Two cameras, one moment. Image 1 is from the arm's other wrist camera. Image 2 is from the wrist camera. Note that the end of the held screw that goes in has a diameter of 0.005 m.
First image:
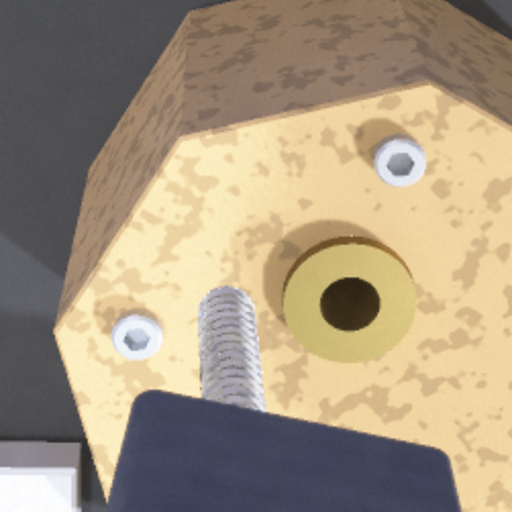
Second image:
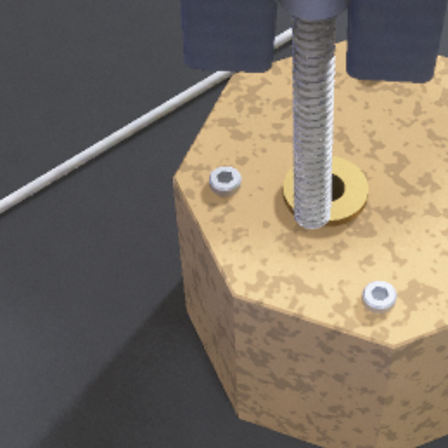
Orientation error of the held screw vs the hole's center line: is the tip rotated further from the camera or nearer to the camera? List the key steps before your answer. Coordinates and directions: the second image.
If it were straight, the held screw would be seen about 40° from end-on
It's seen about 42° from end-on
Its back end leans 42 - 40 = 2° further from the camera, so its tip points nearer to the camera
So: Nearer
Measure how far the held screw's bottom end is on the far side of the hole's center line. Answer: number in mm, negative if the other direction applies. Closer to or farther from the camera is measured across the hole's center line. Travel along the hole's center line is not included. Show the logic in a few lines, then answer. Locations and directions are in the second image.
The second image: tip at (312, 216), hole at (325, 187)
The first image: tip at (226, 310), hole at (350, 304)
Let g be the gap along the axis, d the offset away from the second image's camera, and s the offset to the right in the second image
s ≈ -1.7 mm
In the second image it looks -3.9 mm out along the axis: 0.66 g + 0.75 d + 0.01 s = -3.9
In the first image it looks -10.6 mm across the axis (right is positive): 0.91 d - 0.41 s = -10.6
Solving: g = 8.2 mm, d = -12.4 mm
So: -12.4
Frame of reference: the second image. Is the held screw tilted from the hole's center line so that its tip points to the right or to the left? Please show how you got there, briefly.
Tip at (312, 216)
30 mm back along its center line: (313, 32)
If it were straight, that would be at (321, 38)
The difference has a component of 8.3 px to the left
At about 9.09 px/mm, that's 8.3 / 9.09 = 0.9 mm
Its back end leans asin(0.9 / 30) = 2° that way, so its tip points to the right
So: Right
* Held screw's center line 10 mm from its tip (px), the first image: (231, 379)
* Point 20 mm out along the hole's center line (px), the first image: (374, 447)
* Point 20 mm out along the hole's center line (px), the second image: (332, 83)
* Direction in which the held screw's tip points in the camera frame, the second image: [0.00, 0.56, 0.83]
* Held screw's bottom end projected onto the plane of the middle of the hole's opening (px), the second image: (310, 253)
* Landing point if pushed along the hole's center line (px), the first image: (225, 260)
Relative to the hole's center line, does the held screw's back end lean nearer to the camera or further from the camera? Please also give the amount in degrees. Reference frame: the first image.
Nearer, 1°
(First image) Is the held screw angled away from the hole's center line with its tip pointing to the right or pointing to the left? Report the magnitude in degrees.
Left, 2°
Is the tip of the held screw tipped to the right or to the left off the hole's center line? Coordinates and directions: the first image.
Left
